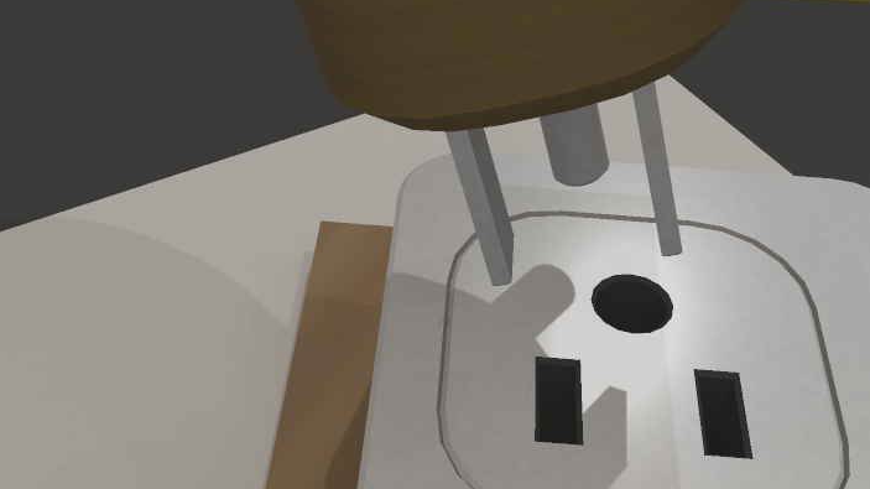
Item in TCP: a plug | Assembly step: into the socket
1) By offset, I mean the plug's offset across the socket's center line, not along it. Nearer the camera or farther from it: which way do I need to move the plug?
Nearer the camera.
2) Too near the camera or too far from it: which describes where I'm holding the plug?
Too far from it.
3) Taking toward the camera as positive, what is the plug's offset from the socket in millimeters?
-7 mm
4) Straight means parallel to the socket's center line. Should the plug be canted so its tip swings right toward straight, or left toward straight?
Left
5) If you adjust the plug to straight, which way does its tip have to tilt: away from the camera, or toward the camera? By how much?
Away from the camera, 4.5 degrees
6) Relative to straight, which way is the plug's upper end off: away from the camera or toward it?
Its upper end is off away from the camera.
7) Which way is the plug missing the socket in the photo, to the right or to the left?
It's missing it to the left.
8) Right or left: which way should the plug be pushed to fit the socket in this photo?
It should be pushed to the right.
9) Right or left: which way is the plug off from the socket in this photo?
It's off to the left.
